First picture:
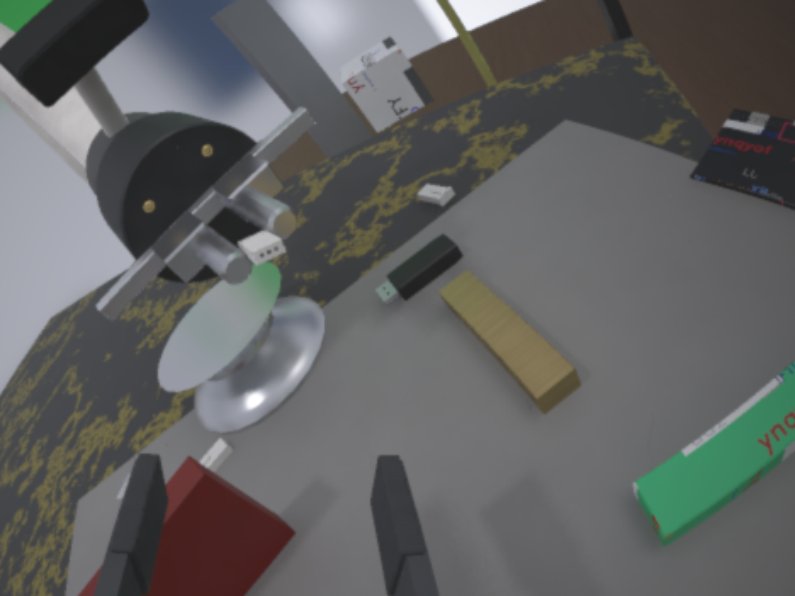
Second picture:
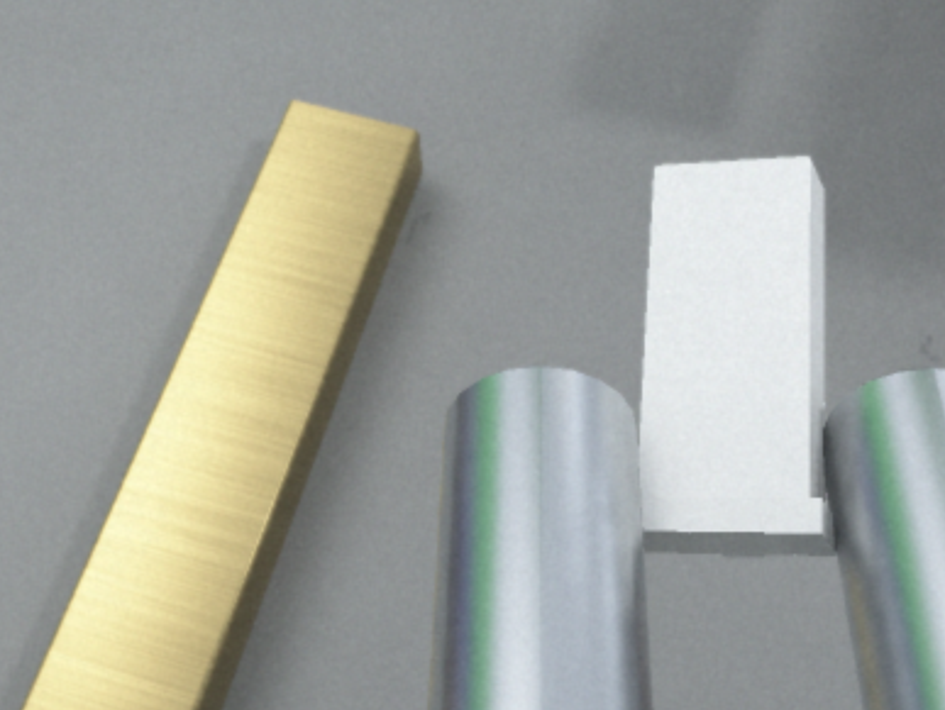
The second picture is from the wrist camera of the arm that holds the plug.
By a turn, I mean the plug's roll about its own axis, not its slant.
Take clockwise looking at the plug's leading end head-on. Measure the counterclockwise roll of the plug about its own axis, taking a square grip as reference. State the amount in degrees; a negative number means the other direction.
-19
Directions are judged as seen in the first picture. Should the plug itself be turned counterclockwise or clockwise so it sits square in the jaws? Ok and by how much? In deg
Counterclockwise, 19°
